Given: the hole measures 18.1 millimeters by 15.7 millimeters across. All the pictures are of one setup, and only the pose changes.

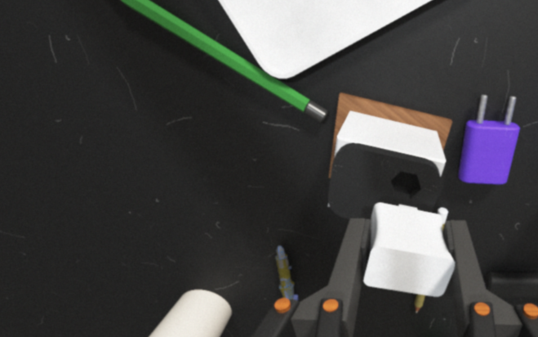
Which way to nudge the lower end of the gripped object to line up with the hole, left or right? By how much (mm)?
Right, 1 mm
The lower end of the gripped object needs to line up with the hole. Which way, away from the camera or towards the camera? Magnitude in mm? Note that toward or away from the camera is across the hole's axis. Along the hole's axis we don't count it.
Towards, 5 mm
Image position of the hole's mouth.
[405, 185]
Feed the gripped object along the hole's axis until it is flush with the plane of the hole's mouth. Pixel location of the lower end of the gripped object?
[403, 193]

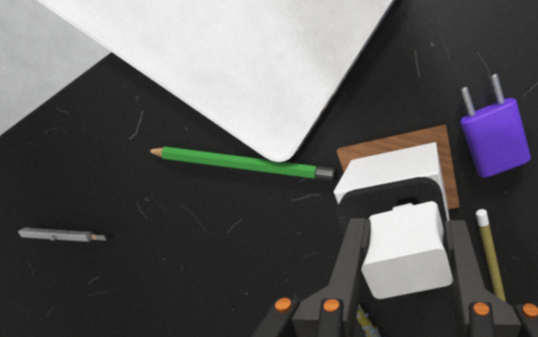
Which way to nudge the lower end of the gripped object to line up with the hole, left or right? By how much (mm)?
Right, 1 mm
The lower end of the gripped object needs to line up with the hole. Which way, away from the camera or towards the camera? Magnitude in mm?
Away, 6 mm
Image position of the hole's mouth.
[409, 210]
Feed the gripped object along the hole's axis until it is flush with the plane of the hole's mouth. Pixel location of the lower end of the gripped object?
[407, 200]

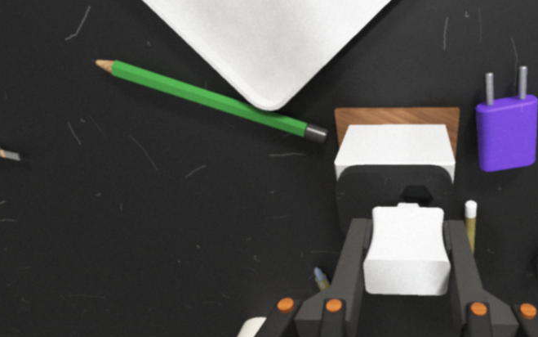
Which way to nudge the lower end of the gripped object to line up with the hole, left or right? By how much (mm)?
Right, 4 mm
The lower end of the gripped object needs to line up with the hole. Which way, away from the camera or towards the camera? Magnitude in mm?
Towards, 3 mm
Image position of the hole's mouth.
[415, 198]
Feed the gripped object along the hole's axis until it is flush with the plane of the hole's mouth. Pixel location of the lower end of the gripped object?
[407, 203]

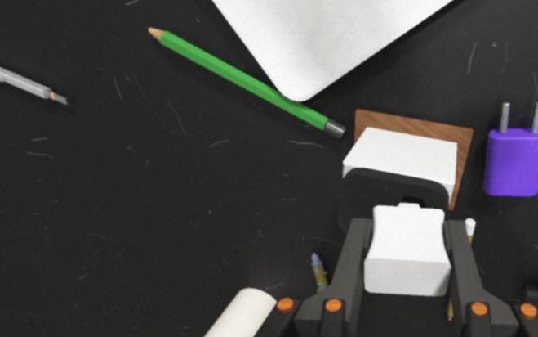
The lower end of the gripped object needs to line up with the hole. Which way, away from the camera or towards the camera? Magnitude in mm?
Away, 6 mm
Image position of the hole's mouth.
[411, 209]
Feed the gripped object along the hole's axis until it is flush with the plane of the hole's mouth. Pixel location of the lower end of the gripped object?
[412, 198]

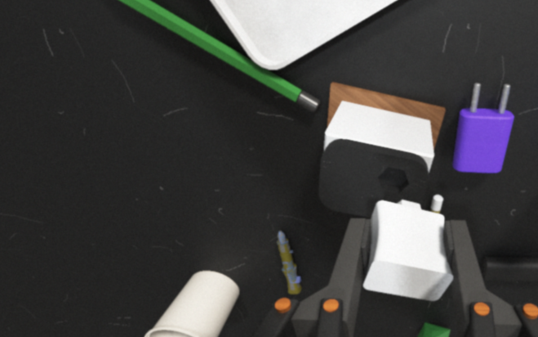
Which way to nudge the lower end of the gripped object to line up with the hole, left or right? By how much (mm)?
Left, 7 mm
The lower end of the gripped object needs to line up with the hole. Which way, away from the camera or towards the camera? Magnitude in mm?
Away, 1 mm
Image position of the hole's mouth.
[393, 180]
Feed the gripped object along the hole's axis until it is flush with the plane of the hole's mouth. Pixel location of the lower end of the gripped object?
[406, 180]

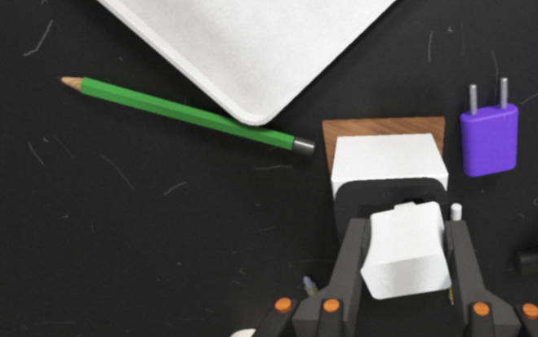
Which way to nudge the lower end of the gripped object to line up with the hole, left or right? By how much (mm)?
Right, 3 mm
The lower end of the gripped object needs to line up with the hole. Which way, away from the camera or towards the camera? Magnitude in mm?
Away, 7 mm
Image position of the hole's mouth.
[412, 210]
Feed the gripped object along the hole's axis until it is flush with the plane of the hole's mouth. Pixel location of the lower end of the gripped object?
[405, 201]

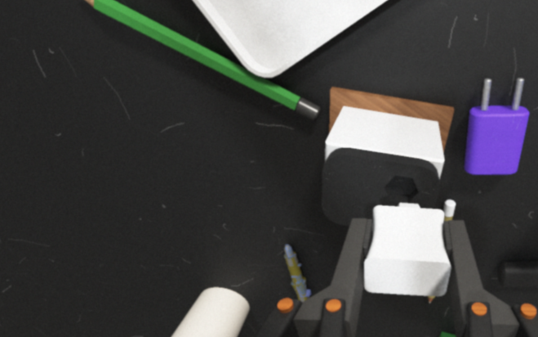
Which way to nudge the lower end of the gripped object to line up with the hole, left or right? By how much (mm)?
Left, 4 mm
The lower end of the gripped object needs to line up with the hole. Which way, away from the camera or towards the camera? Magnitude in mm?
Towards, 5 mm
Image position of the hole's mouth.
[401, 190]
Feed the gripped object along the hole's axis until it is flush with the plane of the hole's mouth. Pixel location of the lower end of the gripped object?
[408, 198]

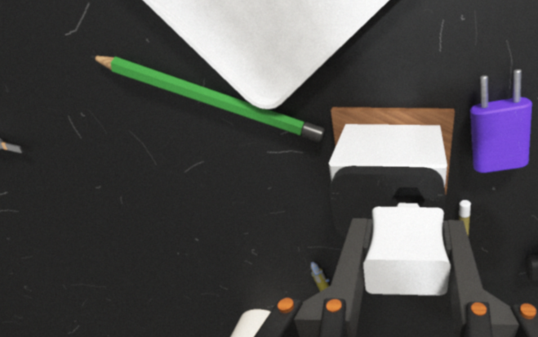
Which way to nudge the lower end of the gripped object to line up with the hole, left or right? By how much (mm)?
0 mm
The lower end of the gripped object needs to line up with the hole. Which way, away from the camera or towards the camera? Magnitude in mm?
0 mm
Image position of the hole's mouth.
[408, 200]
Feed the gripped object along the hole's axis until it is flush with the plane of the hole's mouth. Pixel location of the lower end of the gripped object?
[408, 200]
